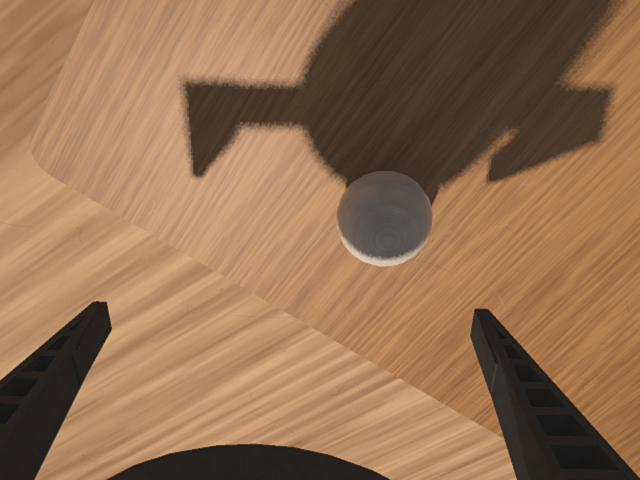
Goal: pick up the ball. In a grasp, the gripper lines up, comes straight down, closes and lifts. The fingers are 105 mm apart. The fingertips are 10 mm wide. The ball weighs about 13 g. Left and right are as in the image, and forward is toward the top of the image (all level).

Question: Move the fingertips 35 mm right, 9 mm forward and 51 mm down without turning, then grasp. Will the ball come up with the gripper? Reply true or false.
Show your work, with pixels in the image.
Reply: Open fingertips: (249, 212) and (542, 217)
Their height above the table: 18 mm
Way in: clear.
The fingers overlap it by 16 mm from their tips.
Width at the pads: 33 mm
Once gripped, the pads press on it about 10° from head-on.
Weight: about 13 g
Center of mass: (384, 218), 2 mm horizontally from the middle of where it's gripped
The pads can hold that.
Answer: true

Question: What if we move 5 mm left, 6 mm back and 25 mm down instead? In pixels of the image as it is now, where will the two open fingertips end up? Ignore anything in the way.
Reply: (121, 286) and (437, 292)

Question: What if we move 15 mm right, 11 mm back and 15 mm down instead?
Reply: (178, 318) and (505, 324)
